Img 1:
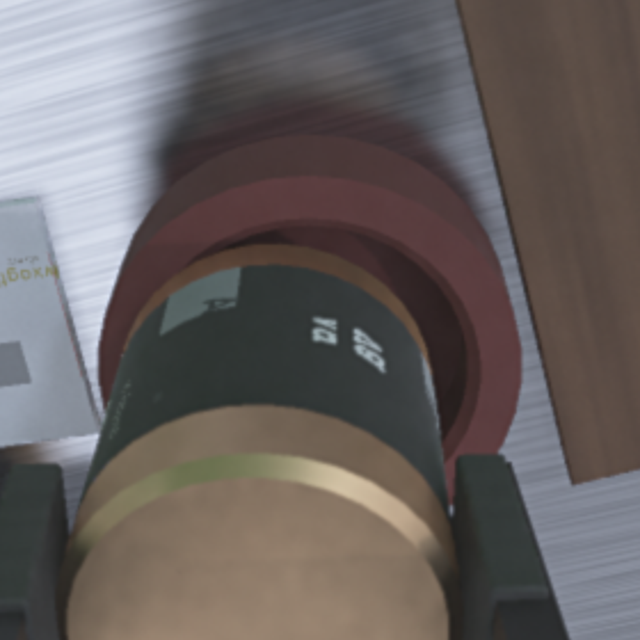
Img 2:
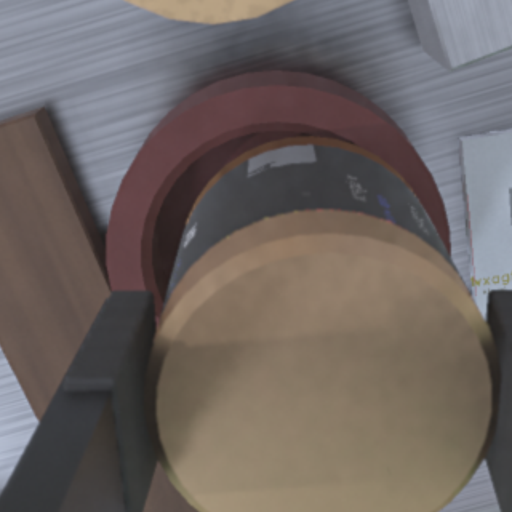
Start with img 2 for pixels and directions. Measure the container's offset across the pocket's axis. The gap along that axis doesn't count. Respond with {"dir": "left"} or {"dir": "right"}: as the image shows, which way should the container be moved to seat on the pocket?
{"dir": "left"}
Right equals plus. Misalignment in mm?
6 mm
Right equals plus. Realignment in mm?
-6 mm
